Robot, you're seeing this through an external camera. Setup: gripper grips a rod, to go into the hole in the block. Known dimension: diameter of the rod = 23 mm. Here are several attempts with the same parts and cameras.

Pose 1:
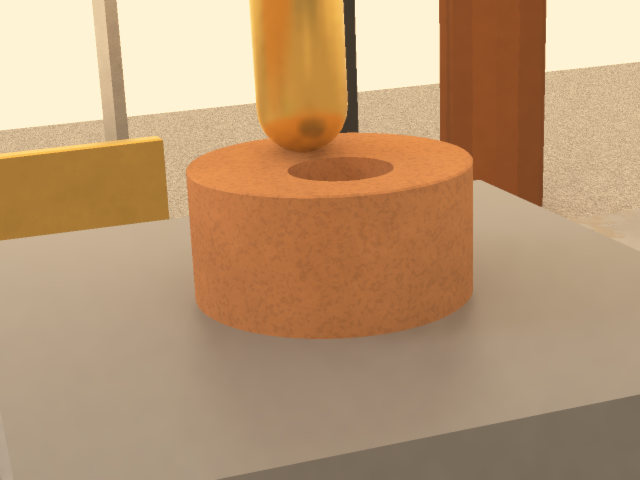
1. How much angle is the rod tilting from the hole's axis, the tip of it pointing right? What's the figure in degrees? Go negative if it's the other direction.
1
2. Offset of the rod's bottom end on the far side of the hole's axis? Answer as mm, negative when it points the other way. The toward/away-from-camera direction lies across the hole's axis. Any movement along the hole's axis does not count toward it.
21.3
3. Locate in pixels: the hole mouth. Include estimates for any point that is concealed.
(340, 168)
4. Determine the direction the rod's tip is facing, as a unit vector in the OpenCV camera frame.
[0.05, 0.95, 0.29]
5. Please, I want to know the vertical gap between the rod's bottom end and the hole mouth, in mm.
0.2

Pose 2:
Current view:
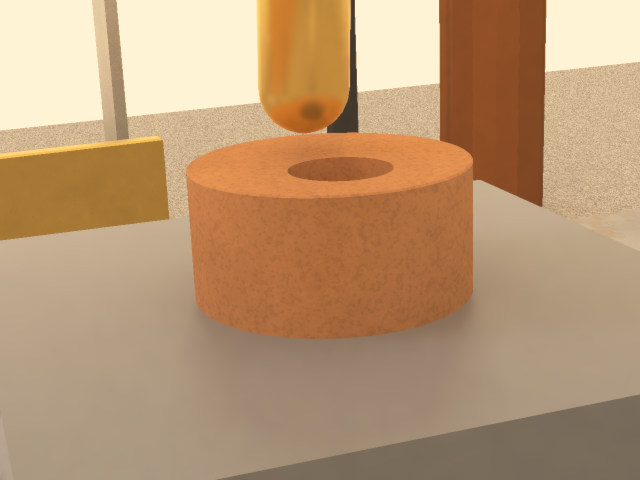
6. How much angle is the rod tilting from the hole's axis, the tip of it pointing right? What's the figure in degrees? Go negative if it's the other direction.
-2
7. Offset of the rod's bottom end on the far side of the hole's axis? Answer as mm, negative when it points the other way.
21.6
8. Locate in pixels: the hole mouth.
(340, 168)
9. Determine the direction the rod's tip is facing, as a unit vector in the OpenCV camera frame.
[0.00, 0.95, 0.31]
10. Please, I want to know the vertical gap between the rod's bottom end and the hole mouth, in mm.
5.1
